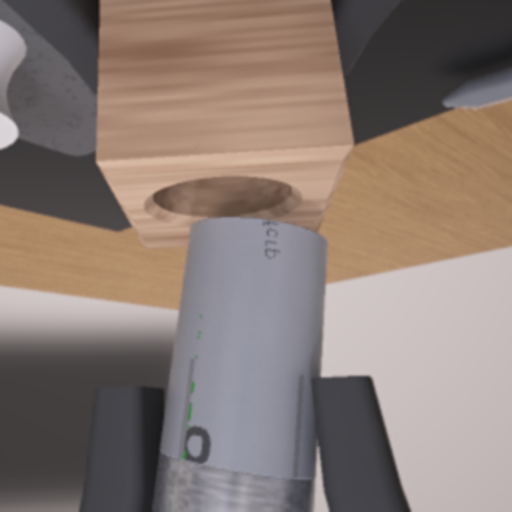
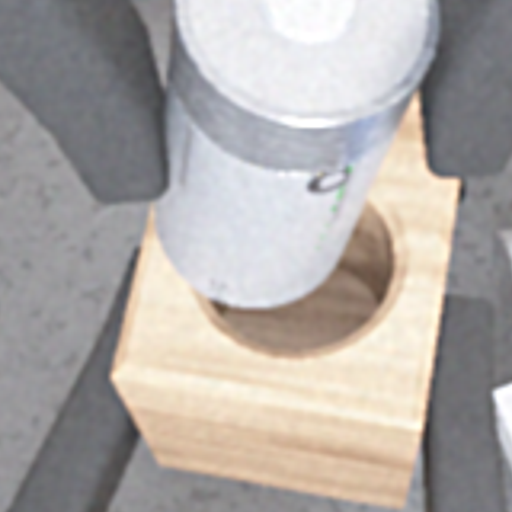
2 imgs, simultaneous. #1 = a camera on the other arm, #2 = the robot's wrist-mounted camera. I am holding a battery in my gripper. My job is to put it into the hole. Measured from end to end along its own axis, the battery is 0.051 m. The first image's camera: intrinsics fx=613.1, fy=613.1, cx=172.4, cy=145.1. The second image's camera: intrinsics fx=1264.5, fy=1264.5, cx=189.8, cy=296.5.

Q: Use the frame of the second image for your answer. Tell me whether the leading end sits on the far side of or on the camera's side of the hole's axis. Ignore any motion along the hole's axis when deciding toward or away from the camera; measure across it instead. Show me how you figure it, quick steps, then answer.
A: The second image: leading end at (250, 217), hole at (296, 254)
The first image: leading end at (257, 235), hole at (222, 204)
Let g be the gap along the axis, d the offset away from the second image's camera, and s the offset to the right in the second image
s ≈ -5.5 mm
In the second image it looks 5.4 mm out along the axis: 0.39 g + 0.92 d + 0.04 s = 5.4
In the first image it looks 6.1 mm out along the axis: 0.95 g + 0.3 d + 0.09 s = 6.1
Solving: g = 5.8 mm, d = 3.7 mm
Answer: far side
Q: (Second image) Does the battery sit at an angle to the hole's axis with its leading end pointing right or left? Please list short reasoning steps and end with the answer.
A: Leading end at (250, 217)
30 mm back along its center line: (280, 106)
If it were straight, that would be at (233, 105)
The difference has a component of 46.8 px right
At about 8.99 px/mm, that's 46.8 / 8.99 = 5.2 mm
Its rear end leans asin(5.2 / 30) = 10° that way, so its leading end points left
Answer: left
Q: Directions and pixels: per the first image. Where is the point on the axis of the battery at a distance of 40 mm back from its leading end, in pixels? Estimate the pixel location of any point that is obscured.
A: (235, 469)
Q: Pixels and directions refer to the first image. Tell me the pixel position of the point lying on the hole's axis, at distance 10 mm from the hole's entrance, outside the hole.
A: (225, 256)
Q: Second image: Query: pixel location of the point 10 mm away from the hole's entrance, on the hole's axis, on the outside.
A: (293, 223)
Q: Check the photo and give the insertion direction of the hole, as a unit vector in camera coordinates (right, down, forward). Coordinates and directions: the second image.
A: [0.11, 0.36, 0.93]
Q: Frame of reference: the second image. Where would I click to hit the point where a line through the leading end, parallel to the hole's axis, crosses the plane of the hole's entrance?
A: (253, 235)
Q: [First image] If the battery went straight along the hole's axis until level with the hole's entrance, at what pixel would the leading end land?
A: (255, 206)
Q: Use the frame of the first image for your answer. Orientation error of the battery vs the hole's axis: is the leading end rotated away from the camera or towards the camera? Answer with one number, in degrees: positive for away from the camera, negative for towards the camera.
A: -1
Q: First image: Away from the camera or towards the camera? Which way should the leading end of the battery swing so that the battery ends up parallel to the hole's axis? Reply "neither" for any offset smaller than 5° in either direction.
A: neither
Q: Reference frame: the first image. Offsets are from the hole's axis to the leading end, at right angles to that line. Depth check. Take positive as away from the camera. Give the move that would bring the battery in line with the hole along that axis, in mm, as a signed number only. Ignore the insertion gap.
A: -2.0
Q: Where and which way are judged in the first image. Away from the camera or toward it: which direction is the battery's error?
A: Away from the camera.
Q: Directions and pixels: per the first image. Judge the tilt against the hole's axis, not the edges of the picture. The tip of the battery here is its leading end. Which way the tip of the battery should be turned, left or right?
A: It should be turned to the left.
